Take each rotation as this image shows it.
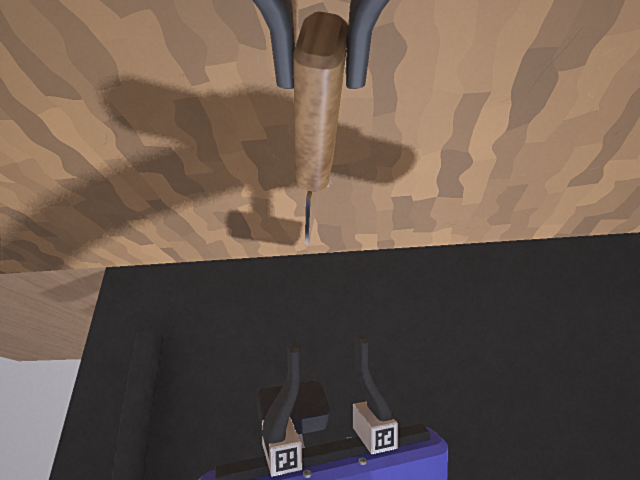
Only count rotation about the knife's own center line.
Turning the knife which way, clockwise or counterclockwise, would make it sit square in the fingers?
counterclockwise
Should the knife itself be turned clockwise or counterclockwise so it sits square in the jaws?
counterclockwise
